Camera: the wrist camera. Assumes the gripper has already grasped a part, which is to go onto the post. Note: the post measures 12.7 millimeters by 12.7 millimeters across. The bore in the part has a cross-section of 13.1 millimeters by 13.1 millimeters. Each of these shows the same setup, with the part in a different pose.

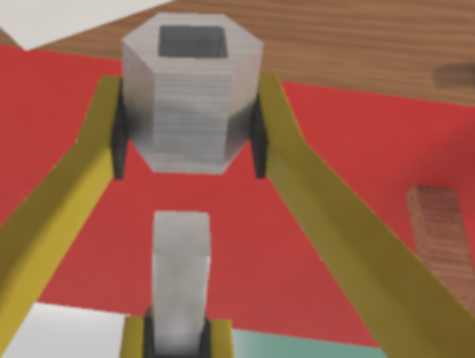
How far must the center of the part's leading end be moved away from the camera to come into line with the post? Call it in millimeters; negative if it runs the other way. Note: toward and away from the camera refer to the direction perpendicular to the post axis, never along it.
-9
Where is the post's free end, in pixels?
(181, 232)
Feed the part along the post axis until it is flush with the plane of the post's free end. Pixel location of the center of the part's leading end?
(183, 203)

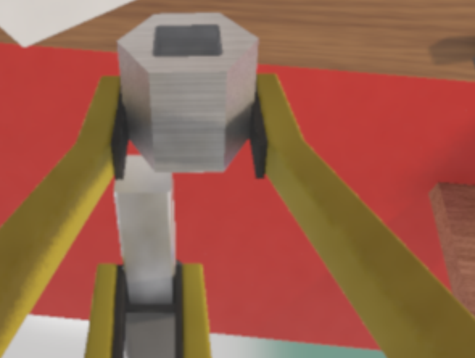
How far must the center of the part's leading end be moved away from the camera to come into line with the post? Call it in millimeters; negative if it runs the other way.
1
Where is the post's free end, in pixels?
(143, 173)
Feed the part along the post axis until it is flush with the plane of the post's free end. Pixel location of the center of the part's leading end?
(189, 173)

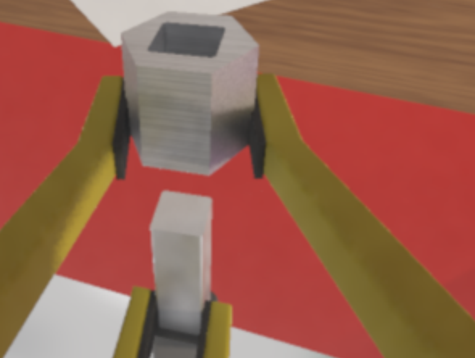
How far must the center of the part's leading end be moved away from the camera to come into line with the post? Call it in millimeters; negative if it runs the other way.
0
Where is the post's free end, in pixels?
(181, 212)
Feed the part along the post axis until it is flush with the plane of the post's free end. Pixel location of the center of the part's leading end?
(189, 211)
